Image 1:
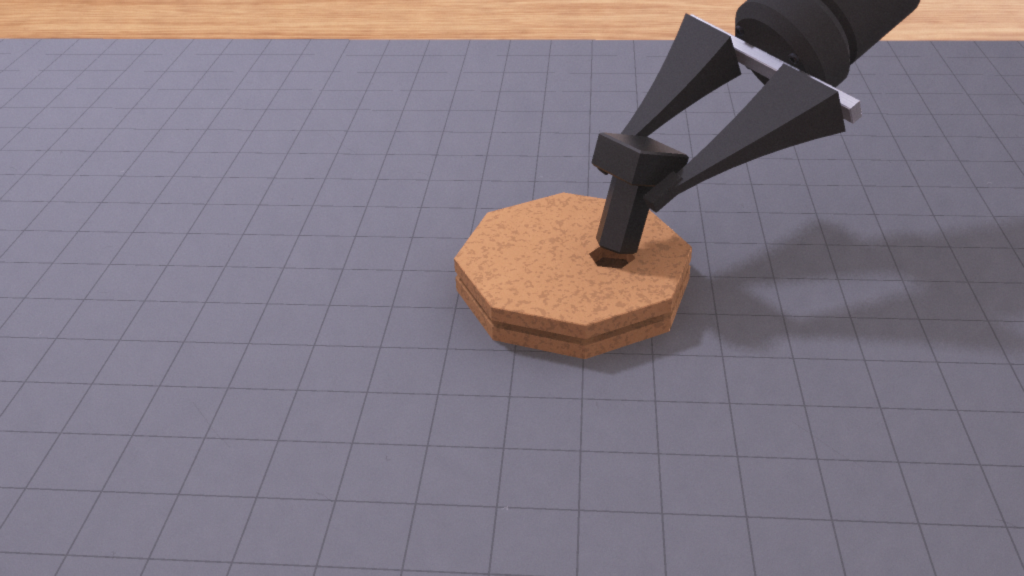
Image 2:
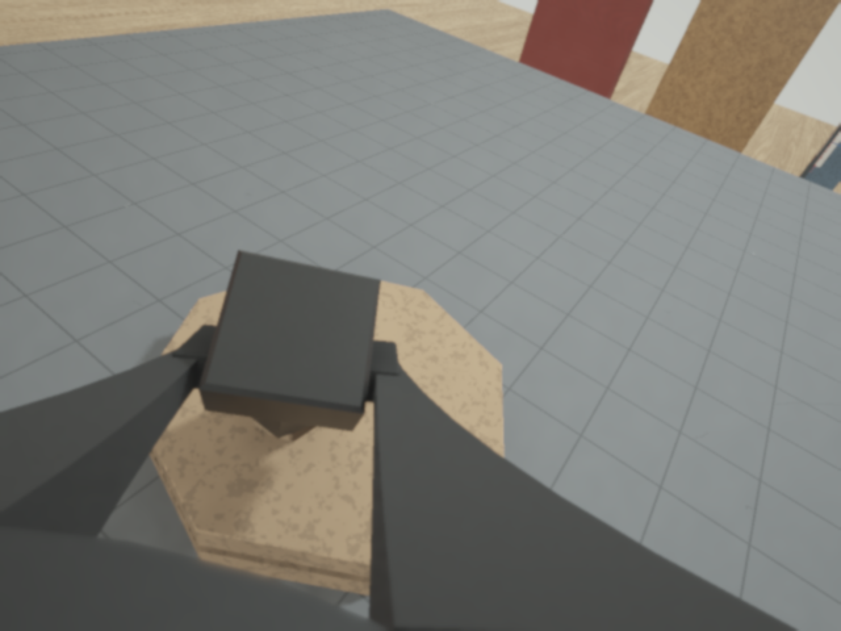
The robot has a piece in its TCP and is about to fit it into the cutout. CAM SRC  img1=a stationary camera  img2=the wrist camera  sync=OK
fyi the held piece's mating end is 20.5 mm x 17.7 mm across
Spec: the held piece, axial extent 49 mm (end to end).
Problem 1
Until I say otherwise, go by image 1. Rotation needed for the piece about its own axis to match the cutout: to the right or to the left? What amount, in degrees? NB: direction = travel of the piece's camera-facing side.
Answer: 16 degrees right

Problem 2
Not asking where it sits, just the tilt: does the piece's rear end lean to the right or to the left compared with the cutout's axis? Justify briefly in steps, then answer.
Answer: Tip at (615, 247)
30 mm back along its center line: (632, 184)
If it were straight, that would be at (617, 189)
The difference has a component of 15.1 px to the right
At about 2.3 px/mm, that's 15.1 / 2.3 = 6.6 mm
Its rear end leans asin(6.6 / 30) = 13° that way, so its tip points to the left
=> Right

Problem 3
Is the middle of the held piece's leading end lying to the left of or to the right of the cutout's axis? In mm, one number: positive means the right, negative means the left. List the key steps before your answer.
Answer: Tip at (615, 247), cutout at (612, 256)
Gap along the axis ≈ 4.8 mm
Pushed straight in, it lands at (615, 256)
Its miss has a component of 3.1 px to the right
Scale that way ≈ 2.21 px/mm
Offset = 3.1 / 2.21 = 1.4 mm
=> 1.4

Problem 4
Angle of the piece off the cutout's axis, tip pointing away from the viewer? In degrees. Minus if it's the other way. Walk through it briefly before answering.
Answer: If it were straight, the piece would be seen about 57° from end-on
It's seen about 74° from end-on
Its rear end leans 74 - 57 = 17° away from the viewer, so its tip points toward the viewer
=> -17
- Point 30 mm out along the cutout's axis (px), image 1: (614, 199)
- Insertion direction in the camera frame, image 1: [0.03, 0.81, 0.58]
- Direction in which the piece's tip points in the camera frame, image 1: [-0.22, 0.91, 0.34]
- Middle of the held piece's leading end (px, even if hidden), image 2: (285, 401)
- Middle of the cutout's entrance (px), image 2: (288, 409)
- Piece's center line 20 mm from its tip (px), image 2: (289, 377)
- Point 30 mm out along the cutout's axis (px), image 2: (292, 332)
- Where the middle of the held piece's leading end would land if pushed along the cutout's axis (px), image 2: (284, 412)

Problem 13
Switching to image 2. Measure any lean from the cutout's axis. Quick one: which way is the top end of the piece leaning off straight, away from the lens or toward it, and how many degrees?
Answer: Toward the lens, 21°

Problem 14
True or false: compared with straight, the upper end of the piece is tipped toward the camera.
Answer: True
